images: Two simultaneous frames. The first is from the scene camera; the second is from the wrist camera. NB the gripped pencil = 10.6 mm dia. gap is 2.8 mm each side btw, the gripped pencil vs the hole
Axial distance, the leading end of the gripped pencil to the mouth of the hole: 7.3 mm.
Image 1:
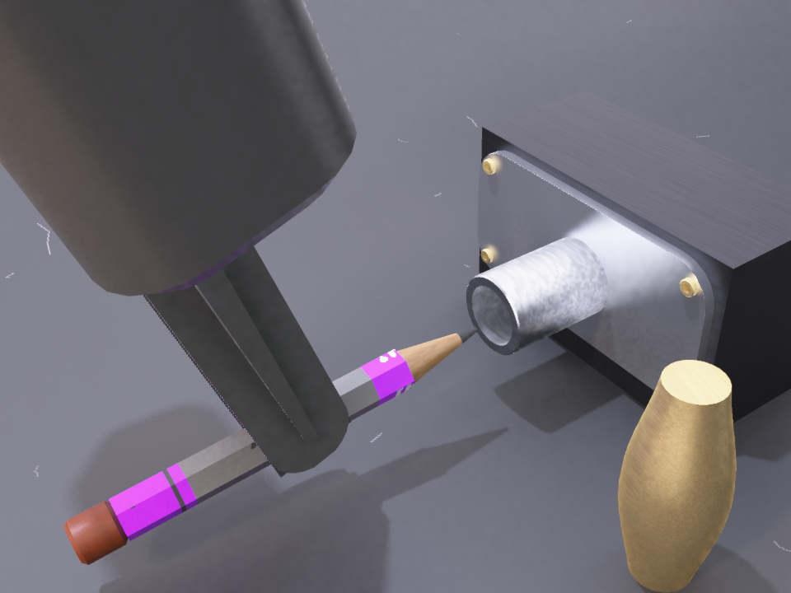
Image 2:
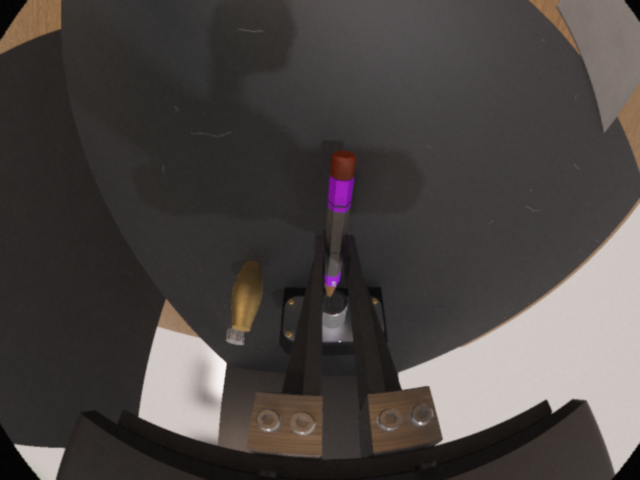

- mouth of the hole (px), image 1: (491, 315)
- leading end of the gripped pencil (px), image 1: (476, 329)
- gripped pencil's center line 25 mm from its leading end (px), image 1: (391, 374)
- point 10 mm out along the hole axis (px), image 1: (460, 330)
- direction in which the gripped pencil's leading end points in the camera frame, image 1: [0.84, -0.43, 0.32]
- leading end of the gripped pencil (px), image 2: (328, 298)
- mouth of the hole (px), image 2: (333, 301)
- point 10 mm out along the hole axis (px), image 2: (333, 296)
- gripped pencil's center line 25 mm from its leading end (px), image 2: (331, 277)
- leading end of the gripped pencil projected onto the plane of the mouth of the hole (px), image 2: (328, 303)
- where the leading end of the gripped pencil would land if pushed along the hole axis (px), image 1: (499, 318)

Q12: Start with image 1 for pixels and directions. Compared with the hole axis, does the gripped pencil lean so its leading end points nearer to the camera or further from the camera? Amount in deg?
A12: 7° nearer

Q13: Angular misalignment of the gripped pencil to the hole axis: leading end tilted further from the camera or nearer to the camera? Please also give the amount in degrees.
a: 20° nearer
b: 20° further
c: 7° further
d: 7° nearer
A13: d

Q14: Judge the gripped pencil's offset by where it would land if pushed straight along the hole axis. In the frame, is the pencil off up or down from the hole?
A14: down

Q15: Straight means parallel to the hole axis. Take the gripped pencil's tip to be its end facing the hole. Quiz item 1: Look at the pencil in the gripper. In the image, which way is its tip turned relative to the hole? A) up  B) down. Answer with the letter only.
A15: A

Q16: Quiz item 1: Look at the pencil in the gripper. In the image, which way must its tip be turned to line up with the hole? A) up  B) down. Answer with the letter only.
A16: B

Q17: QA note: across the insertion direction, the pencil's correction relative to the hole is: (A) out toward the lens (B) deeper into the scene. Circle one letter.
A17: B

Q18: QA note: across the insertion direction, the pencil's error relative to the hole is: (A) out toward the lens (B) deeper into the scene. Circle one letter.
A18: A
